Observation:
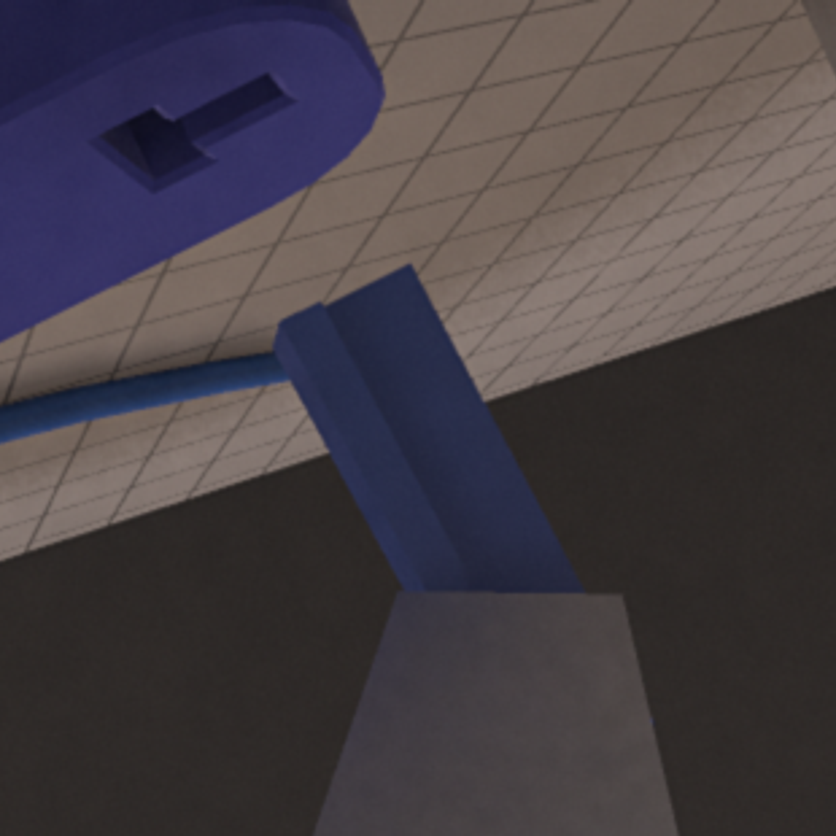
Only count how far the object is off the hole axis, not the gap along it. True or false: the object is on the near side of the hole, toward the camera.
False
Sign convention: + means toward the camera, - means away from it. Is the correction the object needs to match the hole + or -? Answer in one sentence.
The correction is +.
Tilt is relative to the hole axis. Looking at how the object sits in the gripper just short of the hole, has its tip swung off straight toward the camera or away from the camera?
Its tip has swung 8.8° toward the camera.
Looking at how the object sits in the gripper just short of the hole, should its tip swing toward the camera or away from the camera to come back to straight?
Its tip should swing 8.8° away from the camera.
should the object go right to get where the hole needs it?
no
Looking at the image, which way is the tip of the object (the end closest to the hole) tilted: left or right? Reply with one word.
left
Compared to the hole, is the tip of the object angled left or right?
Left.
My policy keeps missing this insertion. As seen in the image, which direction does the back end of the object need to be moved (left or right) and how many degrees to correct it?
Left, 3.8 degrees
